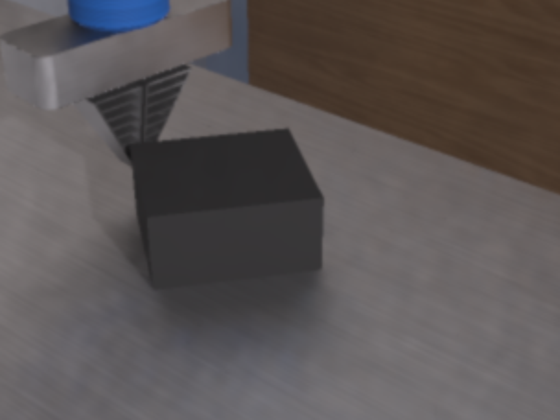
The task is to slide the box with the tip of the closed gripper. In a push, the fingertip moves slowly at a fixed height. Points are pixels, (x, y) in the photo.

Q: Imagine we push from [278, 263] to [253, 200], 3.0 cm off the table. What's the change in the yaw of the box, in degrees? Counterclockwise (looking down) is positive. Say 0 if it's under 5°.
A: 24

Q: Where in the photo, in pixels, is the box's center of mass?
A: [223, 205]

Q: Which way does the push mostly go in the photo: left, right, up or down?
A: up
